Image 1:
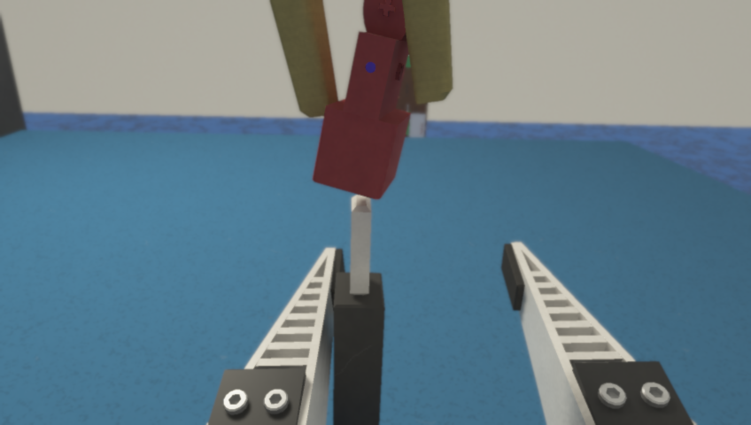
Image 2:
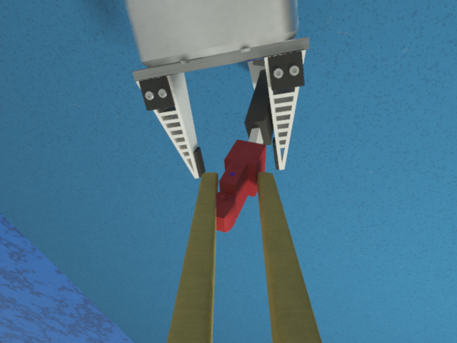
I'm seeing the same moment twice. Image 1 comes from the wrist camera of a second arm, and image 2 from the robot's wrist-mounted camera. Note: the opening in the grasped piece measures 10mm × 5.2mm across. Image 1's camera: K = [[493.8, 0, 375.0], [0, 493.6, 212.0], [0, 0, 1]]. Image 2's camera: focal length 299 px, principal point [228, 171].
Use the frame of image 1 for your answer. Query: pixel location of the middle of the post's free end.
[361, 200]
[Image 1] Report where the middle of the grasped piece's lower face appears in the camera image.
[356, 179]
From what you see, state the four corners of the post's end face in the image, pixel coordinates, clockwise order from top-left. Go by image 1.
[356, 194], [365, 195], [366, 205], [356, 205]
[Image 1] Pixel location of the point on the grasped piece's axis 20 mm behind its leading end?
[376, 86]
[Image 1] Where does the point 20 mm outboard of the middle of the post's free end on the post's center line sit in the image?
[363, 111]
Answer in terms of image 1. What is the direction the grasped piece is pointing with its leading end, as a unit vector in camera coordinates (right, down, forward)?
[-0.22, 0.91, 0.35]
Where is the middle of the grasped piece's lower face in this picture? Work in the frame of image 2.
[251, 158]
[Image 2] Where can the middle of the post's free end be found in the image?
[252, 157]
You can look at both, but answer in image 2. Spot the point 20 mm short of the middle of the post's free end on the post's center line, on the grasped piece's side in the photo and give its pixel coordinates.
[246, 183]
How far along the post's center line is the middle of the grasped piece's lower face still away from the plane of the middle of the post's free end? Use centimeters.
0.6 cm
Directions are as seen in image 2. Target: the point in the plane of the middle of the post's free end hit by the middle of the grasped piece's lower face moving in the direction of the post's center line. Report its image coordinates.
[252, 150]
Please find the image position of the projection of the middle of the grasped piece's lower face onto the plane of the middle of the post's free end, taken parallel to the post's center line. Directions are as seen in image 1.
[355, 206]
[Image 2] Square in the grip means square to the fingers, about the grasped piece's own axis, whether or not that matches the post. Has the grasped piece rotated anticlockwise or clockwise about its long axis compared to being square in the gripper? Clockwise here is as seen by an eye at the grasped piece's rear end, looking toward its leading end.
Anticlockwise
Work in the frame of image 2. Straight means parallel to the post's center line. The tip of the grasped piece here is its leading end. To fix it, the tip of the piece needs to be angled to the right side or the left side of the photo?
It needs to be angled to the left side.
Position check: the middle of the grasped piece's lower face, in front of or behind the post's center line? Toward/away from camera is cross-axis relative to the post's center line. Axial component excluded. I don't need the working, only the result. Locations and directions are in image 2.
In front
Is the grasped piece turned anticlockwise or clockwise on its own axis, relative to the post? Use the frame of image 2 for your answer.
Clockwise
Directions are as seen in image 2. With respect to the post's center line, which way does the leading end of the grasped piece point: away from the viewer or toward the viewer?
Toward
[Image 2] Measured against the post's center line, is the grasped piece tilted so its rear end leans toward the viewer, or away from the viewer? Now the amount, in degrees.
4 deg away
